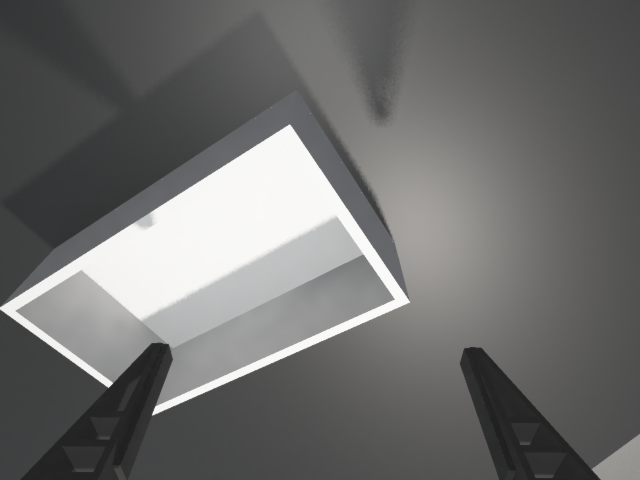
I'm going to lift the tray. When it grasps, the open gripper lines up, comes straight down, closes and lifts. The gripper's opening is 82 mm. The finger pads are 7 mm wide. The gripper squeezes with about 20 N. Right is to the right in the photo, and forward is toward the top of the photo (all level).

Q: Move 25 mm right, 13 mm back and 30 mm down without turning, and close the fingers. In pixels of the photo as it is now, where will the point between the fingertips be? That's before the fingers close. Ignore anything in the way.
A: [387, 313]

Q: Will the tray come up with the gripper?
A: No
